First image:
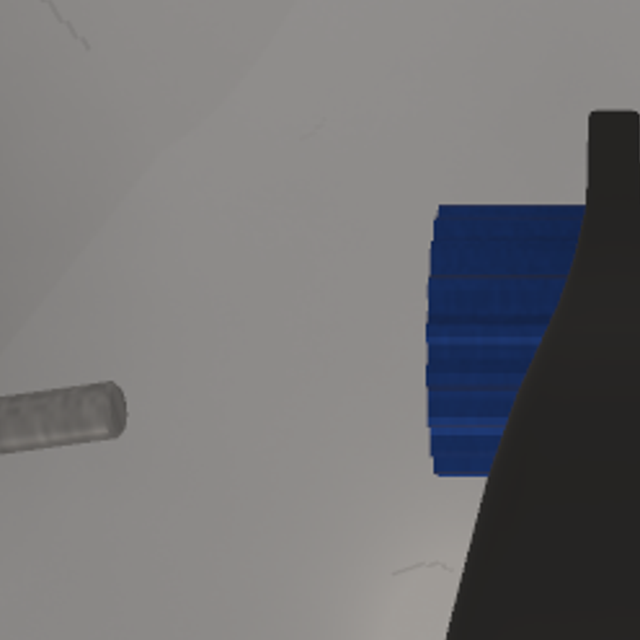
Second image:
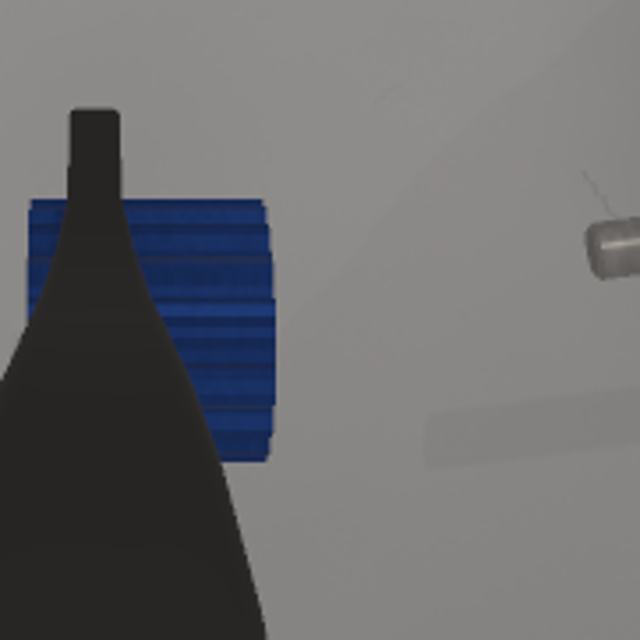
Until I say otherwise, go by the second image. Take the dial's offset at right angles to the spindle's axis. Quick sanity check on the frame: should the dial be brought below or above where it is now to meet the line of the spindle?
Above

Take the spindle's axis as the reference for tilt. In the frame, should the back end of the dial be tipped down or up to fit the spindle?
down

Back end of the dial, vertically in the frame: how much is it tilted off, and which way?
7.7°, up

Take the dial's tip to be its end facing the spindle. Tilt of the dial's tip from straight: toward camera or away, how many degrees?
Away, 5.0°

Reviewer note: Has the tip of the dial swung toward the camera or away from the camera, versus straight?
The tip has swung 5.0° away from the camera.

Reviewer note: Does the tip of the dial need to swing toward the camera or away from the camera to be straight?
The tip needs to swing 5.0° toward the camera.

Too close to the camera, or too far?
Too far.

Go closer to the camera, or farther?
Closer.
